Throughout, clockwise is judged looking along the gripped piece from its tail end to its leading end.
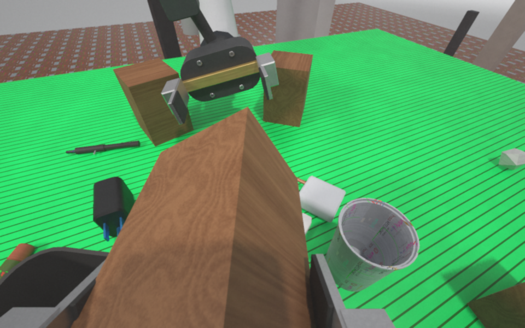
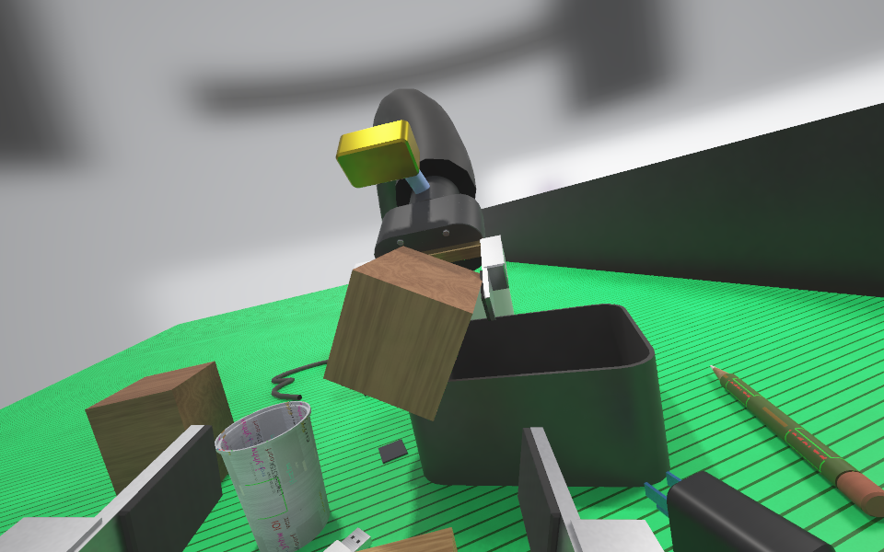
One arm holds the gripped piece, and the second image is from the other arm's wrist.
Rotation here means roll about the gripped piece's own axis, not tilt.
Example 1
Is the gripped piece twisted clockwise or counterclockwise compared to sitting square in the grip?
counterclockwise
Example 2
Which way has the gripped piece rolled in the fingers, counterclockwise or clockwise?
counterclockwise
